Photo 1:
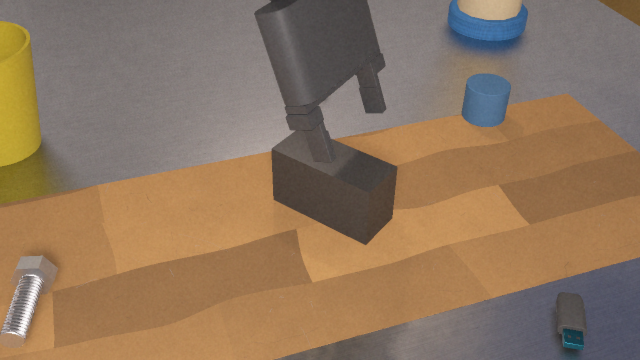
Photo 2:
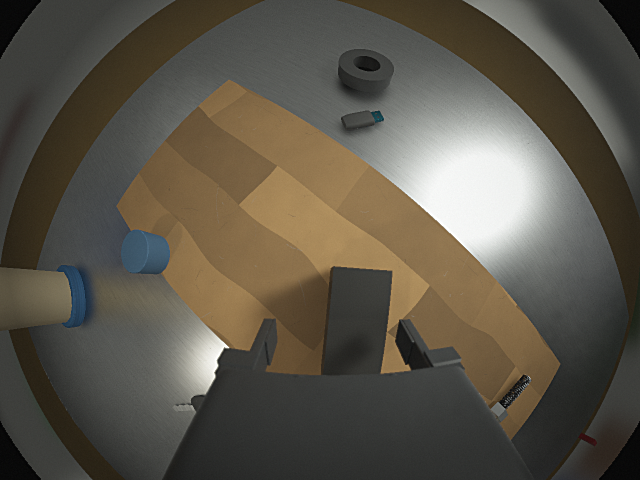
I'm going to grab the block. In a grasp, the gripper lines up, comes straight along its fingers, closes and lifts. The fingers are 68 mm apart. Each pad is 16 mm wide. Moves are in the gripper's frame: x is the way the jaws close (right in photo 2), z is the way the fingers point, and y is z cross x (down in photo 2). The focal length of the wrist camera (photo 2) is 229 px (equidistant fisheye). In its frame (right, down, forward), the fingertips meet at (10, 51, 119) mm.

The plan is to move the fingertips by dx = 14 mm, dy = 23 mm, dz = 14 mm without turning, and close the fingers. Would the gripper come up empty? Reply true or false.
false

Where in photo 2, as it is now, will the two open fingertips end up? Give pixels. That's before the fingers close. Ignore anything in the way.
(303, 347) and (404, 345)

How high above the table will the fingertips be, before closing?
44 mm
